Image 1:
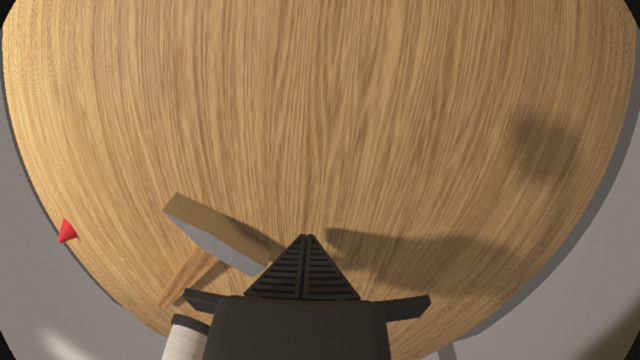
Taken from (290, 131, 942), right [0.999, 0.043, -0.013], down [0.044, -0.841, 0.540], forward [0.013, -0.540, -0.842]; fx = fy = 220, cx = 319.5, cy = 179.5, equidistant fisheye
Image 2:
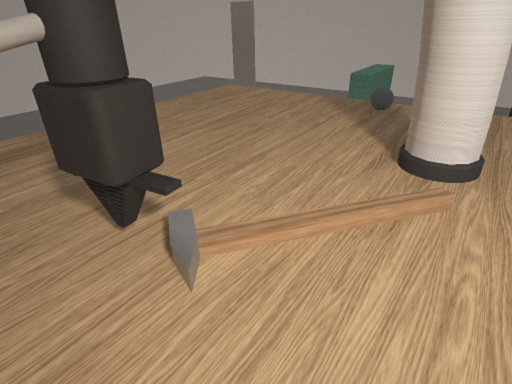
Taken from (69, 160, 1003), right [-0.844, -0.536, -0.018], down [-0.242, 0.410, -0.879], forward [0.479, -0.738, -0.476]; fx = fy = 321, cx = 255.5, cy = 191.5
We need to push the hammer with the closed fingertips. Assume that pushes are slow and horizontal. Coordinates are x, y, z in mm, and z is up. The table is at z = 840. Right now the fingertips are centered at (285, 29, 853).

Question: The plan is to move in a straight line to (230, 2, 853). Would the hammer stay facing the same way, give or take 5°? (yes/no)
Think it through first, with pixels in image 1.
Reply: The push goes from (307, 241) to (232, 259).
In image 1, it goes mostly left.
The center of mass is at (213, 251).
The push's line passes below the center of mass.
Pushing left, below the center of mass, turns it clockwise.
Answer: no

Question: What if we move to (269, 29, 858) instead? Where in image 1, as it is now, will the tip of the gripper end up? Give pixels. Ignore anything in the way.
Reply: (280, 246)

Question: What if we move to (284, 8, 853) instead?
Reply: (306, 261)

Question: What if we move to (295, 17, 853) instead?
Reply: (322, 254)
